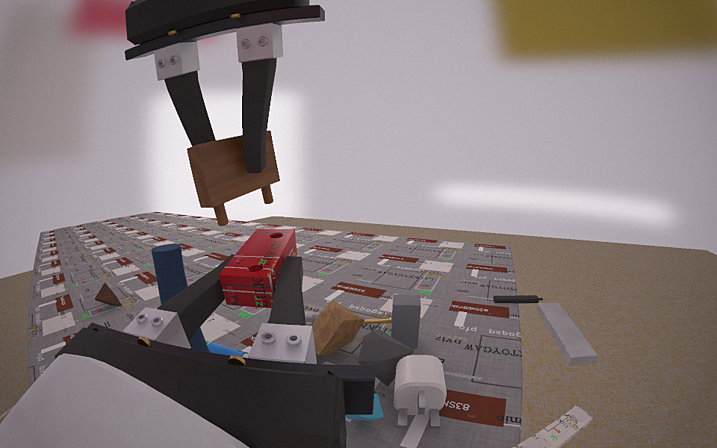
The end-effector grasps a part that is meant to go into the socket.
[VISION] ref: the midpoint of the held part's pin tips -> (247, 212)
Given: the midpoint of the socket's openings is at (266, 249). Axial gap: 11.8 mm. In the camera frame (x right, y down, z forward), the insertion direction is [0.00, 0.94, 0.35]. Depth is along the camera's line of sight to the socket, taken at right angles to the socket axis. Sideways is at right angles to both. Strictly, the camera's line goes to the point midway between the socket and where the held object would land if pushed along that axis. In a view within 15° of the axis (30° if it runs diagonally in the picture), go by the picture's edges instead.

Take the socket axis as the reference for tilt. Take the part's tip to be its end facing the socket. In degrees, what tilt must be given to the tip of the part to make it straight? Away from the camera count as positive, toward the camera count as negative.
+4°

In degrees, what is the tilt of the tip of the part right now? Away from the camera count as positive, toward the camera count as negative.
-4°

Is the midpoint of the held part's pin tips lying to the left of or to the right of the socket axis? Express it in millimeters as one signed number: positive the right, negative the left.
-7.5

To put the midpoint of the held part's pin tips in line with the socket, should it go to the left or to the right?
right

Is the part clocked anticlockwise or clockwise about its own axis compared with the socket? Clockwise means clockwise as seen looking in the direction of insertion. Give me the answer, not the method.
clockwise

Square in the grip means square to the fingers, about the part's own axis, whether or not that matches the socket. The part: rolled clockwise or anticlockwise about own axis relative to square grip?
clockwise

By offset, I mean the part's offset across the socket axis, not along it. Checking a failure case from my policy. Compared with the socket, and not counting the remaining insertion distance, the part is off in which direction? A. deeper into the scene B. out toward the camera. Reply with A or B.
A

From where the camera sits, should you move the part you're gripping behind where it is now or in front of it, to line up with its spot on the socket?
In front

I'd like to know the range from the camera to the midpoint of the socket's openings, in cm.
14.6 cm

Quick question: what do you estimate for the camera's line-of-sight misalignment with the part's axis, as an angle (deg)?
77°

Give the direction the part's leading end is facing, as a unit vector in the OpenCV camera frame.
[0.14, 0.93, 0.33]

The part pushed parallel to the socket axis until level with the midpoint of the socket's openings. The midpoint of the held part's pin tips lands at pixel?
(250, 231)
